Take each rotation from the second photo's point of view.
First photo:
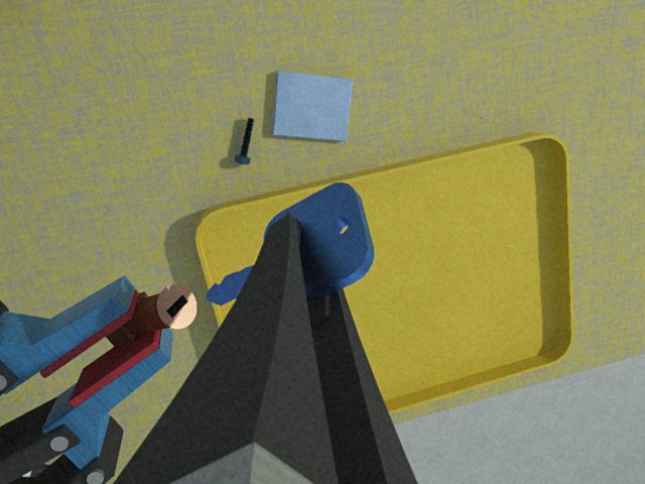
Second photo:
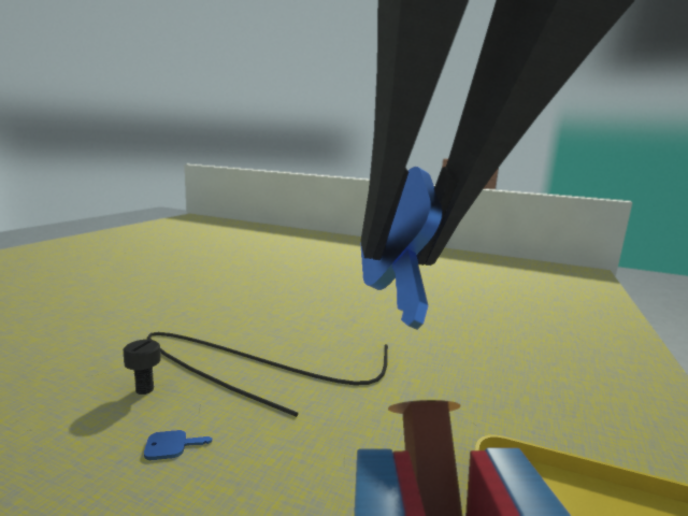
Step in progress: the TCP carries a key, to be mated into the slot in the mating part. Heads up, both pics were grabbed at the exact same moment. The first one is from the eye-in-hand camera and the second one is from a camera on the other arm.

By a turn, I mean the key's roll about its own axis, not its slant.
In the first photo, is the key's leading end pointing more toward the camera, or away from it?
Away
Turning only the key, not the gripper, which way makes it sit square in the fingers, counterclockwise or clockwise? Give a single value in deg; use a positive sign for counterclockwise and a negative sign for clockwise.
19
